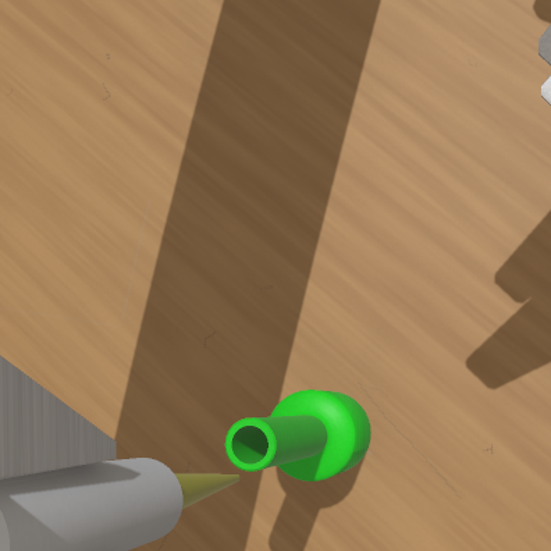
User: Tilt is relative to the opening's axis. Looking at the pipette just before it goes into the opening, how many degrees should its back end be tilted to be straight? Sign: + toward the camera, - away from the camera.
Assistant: -3°

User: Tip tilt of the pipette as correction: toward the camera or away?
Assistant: As correction, the tip should be tilted 3° toward the camera.

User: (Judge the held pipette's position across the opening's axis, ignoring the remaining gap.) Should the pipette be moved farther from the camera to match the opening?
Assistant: No

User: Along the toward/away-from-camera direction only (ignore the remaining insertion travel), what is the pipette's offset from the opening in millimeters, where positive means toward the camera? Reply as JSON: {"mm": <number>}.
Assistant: {"mm": -3}

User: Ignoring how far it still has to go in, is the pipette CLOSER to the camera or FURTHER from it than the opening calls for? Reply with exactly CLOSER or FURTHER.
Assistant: FURTHER

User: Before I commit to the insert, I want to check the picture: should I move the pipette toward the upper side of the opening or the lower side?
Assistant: Move it toward the upper side in the picture.

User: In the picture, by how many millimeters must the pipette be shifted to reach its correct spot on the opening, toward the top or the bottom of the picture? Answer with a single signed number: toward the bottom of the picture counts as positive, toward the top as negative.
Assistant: -6 mm
